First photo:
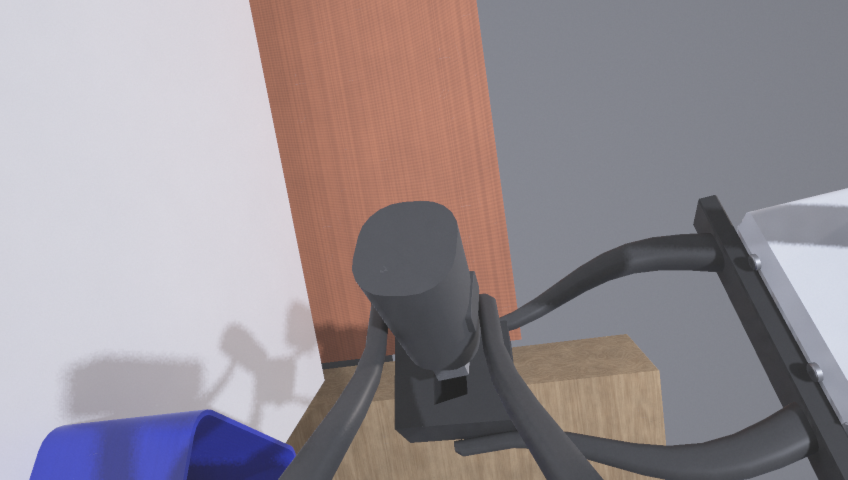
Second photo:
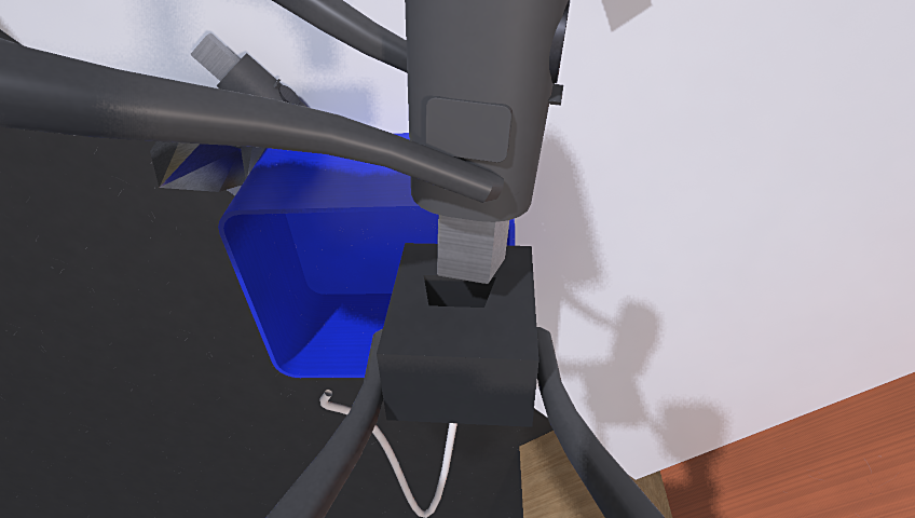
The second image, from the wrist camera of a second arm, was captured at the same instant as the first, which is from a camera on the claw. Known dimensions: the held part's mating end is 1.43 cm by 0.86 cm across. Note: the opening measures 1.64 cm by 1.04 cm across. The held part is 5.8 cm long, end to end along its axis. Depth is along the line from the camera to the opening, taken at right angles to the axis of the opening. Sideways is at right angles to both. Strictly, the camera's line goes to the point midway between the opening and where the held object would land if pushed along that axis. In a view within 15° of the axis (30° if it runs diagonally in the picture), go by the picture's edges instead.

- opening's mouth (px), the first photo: [449, 376]
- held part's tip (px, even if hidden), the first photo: [455, 358]
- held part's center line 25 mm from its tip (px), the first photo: [437, 318]
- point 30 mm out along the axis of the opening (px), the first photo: [429, 340]
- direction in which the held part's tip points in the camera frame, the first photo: [0.23, 0.59, 0.77]
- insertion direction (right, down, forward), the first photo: [0.21, 0.53, 0.82]
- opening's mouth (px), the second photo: [458, 290]
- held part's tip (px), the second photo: [466, 267]
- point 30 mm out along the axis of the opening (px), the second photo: [455, 166]
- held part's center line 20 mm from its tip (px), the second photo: [473, 179]
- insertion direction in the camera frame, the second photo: [0.02, 0.80, 0.60]
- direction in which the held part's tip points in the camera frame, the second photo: [-0.05, 0.81, 0.59]
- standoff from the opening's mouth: 9.1 mm
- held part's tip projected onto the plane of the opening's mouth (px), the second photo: [467, 301]
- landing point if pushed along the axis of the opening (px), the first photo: [460, 368]
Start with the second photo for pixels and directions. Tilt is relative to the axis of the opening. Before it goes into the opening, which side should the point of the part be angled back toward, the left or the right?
It should be angled back toward the right.
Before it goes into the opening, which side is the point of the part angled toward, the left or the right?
It's angled toward the left.
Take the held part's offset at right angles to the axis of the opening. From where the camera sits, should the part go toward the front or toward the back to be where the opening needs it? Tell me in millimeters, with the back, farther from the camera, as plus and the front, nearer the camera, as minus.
+3.6 mm
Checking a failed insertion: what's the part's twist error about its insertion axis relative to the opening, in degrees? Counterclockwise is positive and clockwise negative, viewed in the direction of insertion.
-7°
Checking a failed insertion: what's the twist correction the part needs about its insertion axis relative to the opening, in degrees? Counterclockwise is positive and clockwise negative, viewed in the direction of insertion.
7°
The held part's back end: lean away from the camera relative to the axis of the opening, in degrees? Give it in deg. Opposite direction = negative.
1
